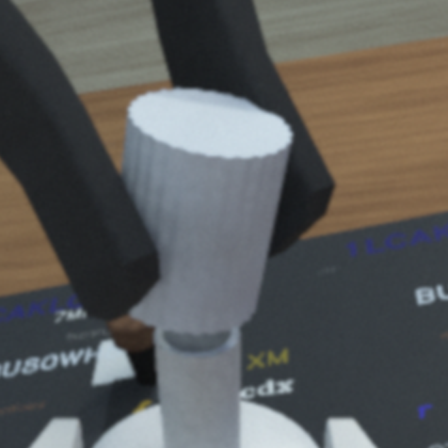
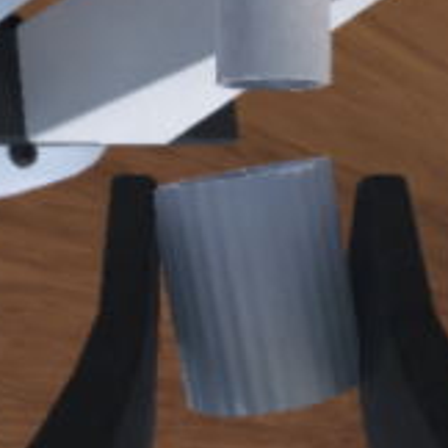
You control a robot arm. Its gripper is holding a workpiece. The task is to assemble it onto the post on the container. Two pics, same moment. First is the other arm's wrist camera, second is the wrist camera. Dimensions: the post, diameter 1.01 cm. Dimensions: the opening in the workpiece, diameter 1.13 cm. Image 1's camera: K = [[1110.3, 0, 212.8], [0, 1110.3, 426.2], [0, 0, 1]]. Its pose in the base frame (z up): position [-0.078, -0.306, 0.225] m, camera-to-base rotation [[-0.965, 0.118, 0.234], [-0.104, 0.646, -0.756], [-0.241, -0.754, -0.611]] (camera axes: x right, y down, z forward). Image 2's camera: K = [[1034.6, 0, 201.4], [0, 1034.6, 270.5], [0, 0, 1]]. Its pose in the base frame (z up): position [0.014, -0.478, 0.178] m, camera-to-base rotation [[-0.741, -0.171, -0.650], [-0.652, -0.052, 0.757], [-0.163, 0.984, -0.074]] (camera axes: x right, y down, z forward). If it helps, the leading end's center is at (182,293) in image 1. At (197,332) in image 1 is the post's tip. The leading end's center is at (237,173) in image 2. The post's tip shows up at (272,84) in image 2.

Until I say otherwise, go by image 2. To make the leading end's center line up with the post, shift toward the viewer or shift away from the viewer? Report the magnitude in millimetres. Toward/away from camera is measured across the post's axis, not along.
1.9 mm toward
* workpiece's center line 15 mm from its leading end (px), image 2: (266,334)
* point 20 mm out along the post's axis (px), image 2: (271,311)
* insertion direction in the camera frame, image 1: [0.03, 0.76, 0.65]
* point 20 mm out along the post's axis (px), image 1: (190,178)
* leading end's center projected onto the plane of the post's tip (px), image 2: (237,87)
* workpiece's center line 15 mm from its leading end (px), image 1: (202,168)
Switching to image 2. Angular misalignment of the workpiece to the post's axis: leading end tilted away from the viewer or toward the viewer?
toward
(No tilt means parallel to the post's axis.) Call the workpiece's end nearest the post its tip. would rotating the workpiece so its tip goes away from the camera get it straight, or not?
yes
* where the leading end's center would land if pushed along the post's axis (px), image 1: (185,349)
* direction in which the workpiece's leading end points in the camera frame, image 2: [-0.18, -0.97, -0.13]
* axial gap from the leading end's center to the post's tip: 7.7 mm
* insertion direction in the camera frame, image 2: [0.00, -1.00, -0.07]
